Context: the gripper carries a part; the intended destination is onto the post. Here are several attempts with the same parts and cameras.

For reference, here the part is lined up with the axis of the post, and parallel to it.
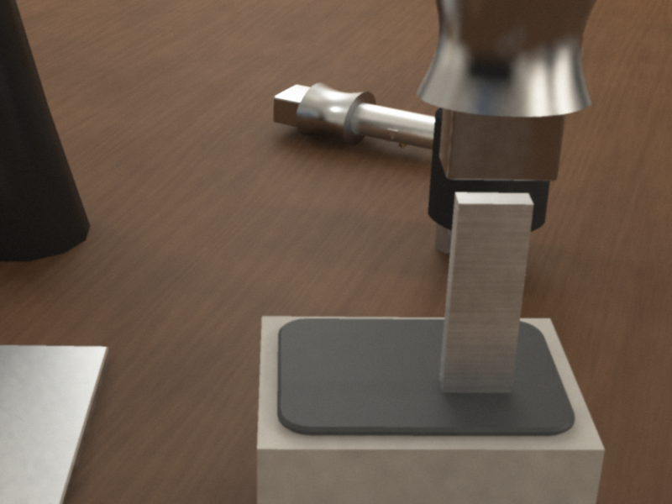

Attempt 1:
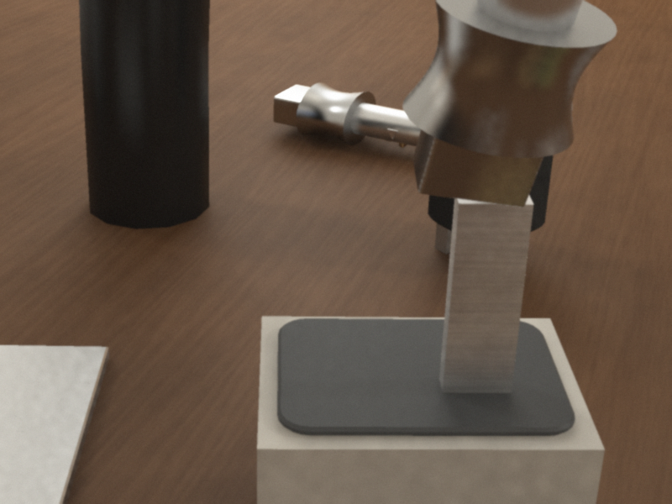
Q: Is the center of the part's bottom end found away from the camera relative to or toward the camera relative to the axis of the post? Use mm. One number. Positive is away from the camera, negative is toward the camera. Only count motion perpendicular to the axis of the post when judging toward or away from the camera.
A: -1
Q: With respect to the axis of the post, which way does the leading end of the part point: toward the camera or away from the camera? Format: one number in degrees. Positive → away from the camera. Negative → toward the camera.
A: 12
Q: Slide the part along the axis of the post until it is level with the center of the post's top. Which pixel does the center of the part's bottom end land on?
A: (466, 198)
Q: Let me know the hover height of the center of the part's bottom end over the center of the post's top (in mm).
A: 4 mm

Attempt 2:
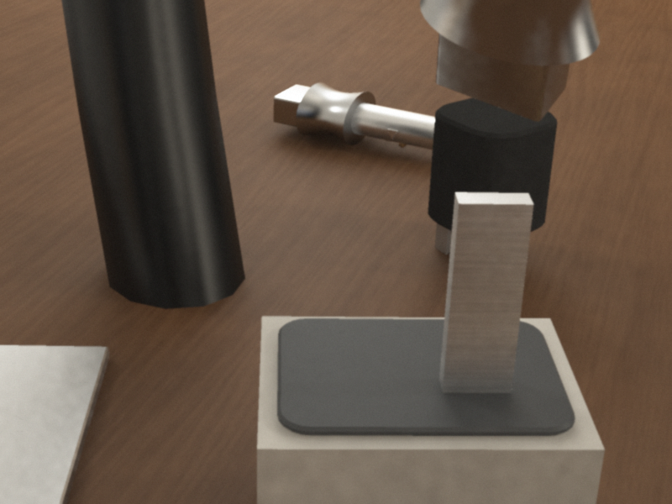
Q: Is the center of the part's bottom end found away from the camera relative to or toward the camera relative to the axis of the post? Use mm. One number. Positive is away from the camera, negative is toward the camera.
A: -3
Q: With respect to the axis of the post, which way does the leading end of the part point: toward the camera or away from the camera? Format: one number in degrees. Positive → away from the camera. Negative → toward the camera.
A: 21
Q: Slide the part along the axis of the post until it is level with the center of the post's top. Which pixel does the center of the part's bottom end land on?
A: (488, 204)
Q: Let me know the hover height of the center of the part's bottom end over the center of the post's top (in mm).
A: 25 mm

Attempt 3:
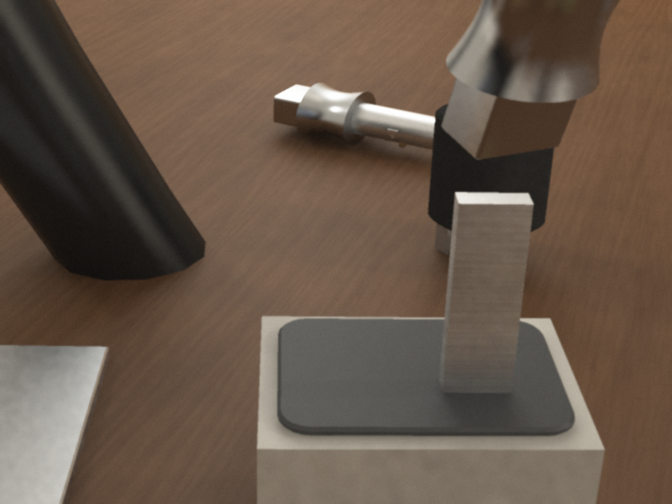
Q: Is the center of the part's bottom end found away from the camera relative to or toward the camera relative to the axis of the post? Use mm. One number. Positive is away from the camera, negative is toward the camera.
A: 0
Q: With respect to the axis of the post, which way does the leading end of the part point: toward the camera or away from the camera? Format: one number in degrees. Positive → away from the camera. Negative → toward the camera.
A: 8
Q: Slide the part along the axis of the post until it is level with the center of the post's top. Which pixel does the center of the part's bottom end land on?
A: (494, 198)
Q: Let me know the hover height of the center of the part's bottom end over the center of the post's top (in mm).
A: 13 mm

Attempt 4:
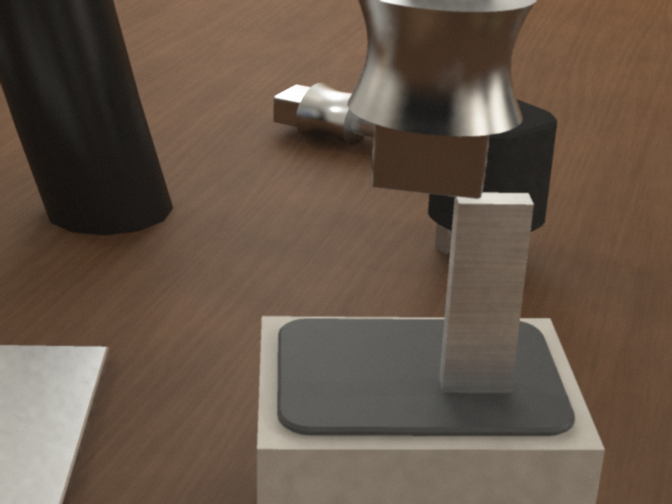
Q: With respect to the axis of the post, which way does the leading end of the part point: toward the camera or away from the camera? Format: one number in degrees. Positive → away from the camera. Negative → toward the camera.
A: 4
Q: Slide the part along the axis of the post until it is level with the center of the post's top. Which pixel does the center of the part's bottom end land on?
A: (427, 196)
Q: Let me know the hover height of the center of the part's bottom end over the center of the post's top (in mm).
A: 4 mm

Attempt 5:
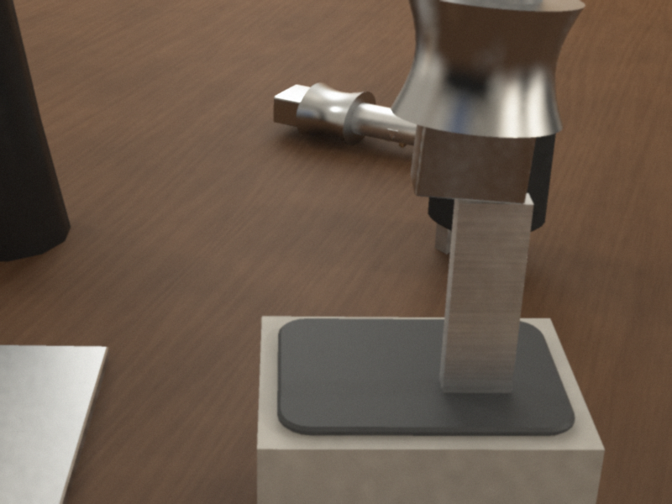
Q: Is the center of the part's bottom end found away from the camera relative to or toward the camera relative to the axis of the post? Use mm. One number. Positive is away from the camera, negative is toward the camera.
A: -1
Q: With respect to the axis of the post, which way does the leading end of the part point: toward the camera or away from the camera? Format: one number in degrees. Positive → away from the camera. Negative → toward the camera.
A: -3
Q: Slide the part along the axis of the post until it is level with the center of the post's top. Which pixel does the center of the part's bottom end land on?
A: (465, 198)
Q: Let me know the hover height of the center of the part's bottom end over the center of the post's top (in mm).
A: 2 mm

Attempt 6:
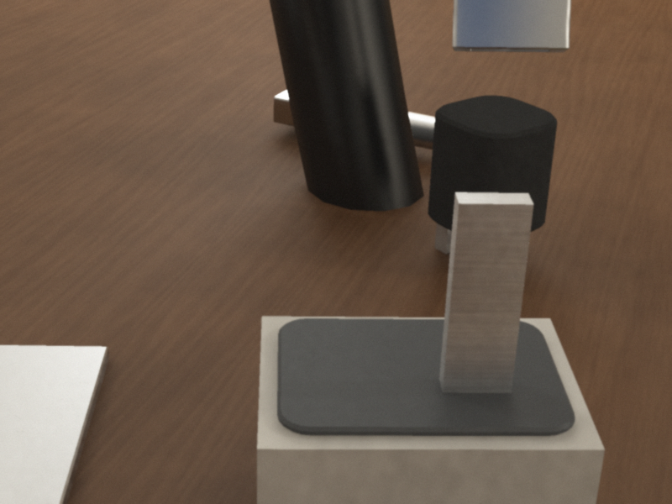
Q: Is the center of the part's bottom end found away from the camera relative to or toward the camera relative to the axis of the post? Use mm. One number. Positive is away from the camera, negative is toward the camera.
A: 5
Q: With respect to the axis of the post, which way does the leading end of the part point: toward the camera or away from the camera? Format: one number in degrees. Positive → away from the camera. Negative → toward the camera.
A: -19
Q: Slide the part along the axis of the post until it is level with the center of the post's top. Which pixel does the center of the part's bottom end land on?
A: (495, 189)
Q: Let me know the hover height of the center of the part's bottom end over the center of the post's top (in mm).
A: 30 mm

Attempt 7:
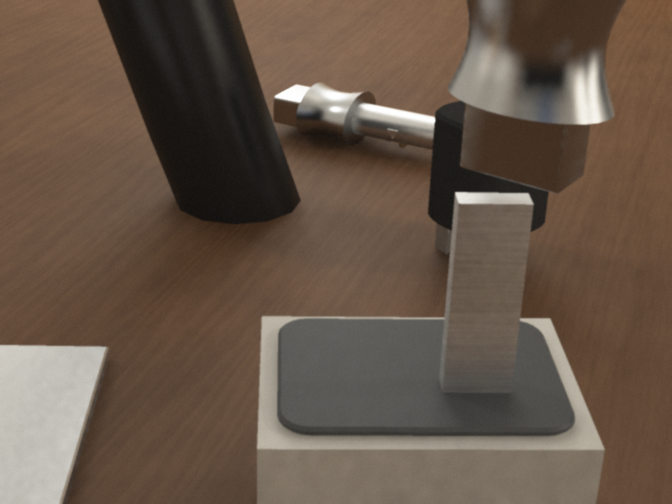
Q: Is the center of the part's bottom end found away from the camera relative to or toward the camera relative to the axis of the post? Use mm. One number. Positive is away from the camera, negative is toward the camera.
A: 1
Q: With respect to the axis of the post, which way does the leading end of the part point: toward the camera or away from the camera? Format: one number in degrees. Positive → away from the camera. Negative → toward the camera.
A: 0
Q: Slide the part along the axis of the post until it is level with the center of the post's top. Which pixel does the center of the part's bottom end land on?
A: (518, 198)
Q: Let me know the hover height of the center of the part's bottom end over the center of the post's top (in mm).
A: 6 mm
